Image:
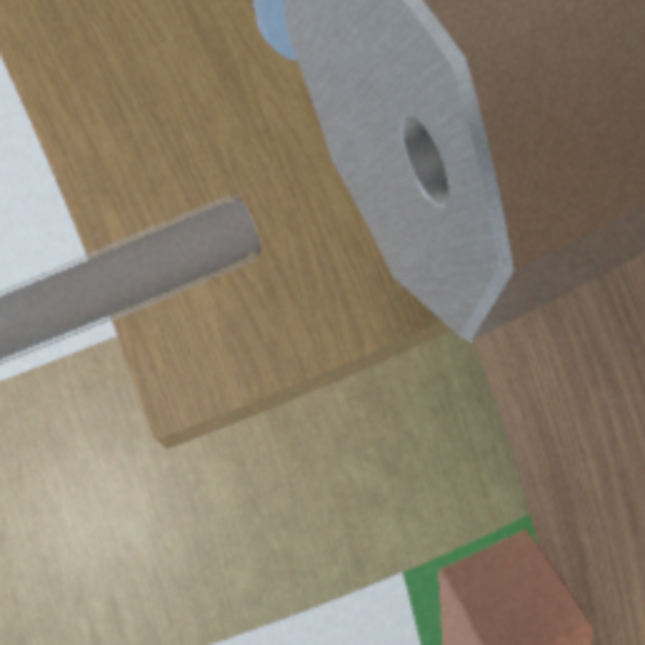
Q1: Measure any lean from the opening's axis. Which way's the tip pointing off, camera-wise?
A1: Away from the camera.
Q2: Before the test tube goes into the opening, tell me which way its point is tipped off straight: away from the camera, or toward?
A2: Away
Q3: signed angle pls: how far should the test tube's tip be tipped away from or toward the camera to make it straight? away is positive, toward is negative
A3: -5°
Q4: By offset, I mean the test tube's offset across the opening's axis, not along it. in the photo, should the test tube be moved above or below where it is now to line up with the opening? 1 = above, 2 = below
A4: 2
